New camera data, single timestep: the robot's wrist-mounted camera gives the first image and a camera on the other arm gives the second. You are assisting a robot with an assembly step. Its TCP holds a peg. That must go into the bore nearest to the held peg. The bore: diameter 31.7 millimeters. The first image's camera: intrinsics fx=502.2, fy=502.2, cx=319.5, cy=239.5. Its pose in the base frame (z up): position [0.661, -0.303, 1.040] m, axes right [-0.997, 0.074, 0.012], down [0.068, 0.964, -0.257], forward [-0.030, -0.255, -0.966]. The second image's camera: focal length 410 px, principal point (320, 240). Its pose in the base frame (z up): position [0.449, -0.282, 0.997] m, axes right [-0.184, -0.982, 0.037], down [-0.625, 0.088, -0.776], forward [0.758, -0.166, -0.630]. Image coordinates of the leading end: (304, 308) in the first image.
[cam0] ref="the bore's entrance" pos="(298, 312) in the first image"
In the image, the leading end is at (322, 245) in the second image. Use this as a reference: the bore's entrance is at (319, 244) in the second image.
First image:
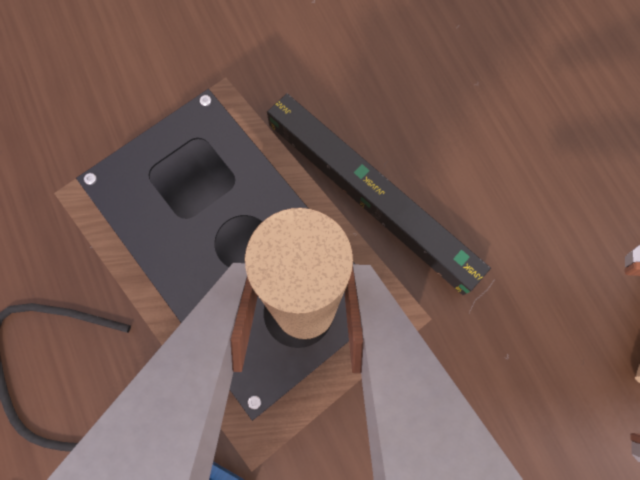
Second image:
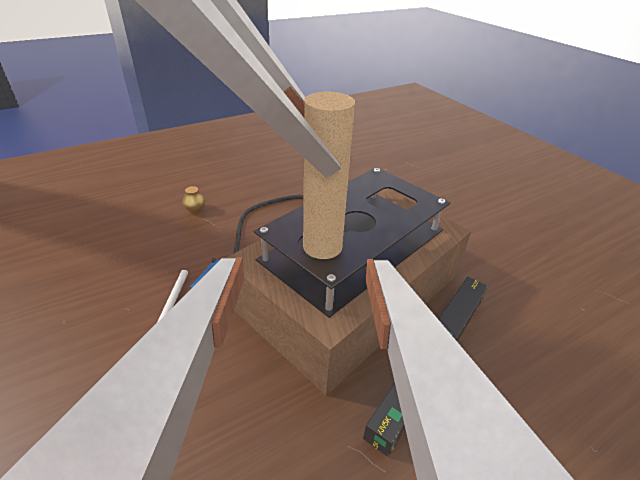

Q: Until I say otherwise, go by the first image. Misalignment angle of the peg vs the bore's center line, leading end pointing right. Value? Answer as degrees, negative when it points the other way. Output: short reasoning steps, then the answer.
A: Leading end at (304, 308)
50 mm back along its center line: (302, 291)
If it were straight, that would be at (302, 290)
The difference has a component of 0.4 px right
At about 2.81 px/mm, that's 0.4 / 2.81 = 0.1 mm
Its tail end leans asin(0.1 / 50) = 0° that way
=> 0
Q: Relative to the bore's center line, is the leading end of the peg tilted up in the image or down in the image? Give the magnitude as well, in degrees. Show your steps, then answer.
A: Leading end at (304, 308)
50 mm back along its center line: (302, 291)
If it were straight, that would be at (302, 290)
The difference has a component of 0.6 px down in the image
At about 2.79 px/mm, that's 0.6 / 2.79 = 0.2 mm
Its tail end leans asin(0.2 / 50) = 0° that way
=> 0 degrees
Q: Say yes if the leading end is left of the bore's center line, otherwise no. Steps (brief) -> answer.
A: Leading end at (304, 308), bore at (298, 312)
Gap along the axis ≈ 1.3 mm
Pushed straight in, it lands at (304, 308)
Its miss has a component of 6.5 px right
Scale that way ≈ 2.2 px/mm
Offset = 6.5 / 2.2 = 3.0 mm
=> no
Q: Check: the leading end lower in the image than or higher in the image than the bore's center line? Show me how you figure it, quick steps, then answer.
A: Leading end at (304, 308), bore at (298, 312)
Gap along the axis ≈ 1.3 mm
Pushed straight in, it lands at (304, 308)
Its miss has a component of 3.8 px up in the image
Scale that way ≈ 2.21 px/mm
Offset = 3.8 / 2.21 = 1.7 mm
=> higher
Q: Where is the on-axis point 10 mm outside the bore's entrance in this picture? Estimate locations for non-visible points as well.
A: (297, 309)
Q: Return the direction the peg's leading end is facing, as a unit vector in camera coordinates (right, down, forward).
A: [-0.01, 0.25, 0.97]
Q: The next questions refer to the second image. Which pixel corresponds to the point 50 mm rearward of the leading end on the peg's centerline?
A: (325, 184)
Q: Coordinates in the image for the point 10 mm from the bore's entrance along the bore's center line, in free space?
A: (320, 233)
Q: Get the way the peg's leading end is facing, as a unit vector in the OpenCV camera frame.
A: [-0.03, 0.77, 0.63]
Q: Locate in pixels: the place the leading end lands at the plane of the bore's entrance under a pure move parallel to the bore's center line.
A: (322, 247)
